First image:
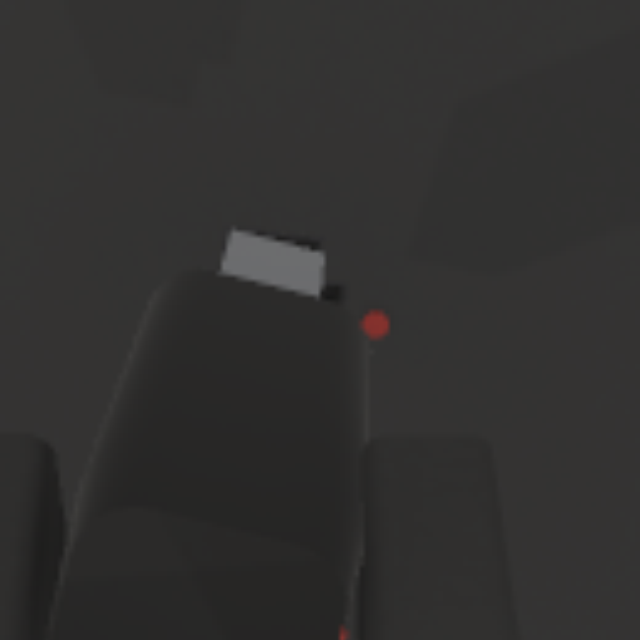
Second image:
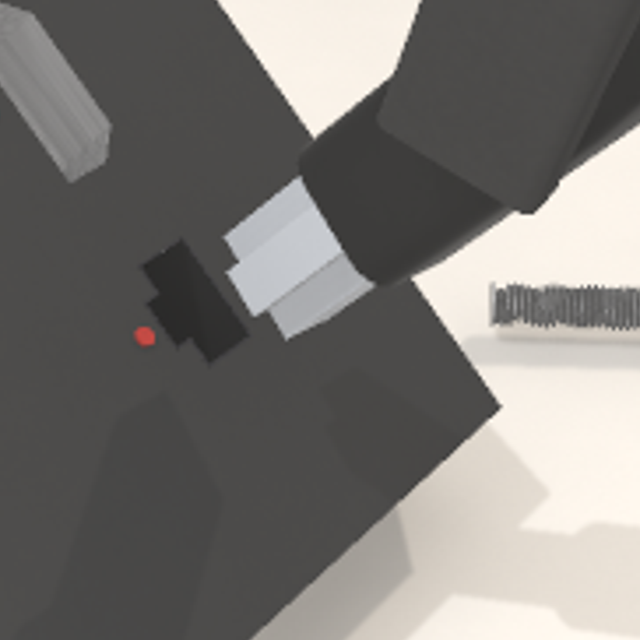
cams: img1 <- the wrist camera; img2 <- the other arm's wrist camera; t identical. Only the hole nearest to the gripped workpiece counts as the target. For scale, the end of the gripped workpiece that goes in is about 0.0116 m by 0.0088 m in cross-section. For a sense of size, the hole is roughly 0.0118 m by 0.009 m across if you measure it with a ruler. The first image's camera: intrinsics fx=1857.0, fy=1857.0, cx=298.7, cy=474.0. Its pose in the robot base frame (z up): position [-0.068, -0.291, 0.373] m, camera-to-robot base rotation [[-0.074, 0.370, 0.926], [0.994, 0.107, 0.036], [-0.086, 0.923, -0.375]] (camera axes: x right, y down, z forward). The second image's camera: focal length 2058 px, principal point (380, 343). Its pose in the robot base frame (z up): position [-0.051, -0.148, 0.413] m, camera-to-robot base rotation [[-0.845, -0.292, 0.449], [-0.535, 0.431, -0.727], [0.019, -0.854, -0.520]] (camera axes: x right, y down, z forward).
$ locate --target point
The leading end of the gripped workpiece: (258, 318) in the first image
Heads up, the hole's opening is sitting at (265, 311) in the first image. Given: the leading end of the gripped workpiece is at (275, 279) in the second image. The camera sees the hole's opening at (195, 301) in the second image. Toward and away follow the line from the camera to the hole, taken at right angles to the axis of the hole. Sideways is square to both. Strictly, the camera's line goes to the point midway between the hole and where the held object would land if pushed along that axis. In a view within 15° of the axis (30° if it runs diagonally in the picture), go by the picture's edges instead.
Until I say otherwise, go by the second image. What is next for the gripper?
Swing the gripped workpiece's back end 2° toward the camera, pivoting on its leading end. Roll it 8° counterclockwise, as seen from its back end. Move the gripped workpiece 0.3 cm up in the image. Then guide it straight in.
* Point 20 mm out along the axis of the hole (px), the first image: (258, 401)
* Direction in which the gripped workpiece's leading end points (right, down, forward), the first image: [0.04, -0.40, 0.92]
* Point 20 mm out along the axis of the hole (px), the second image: (315, 216)
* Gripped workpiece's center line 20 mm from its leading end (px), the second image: (405, 181)
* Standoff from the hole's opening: 1.0 cm
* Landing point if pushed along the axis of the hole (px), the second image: (214, 321)
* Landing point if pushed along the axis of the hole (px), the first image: (262, 276)
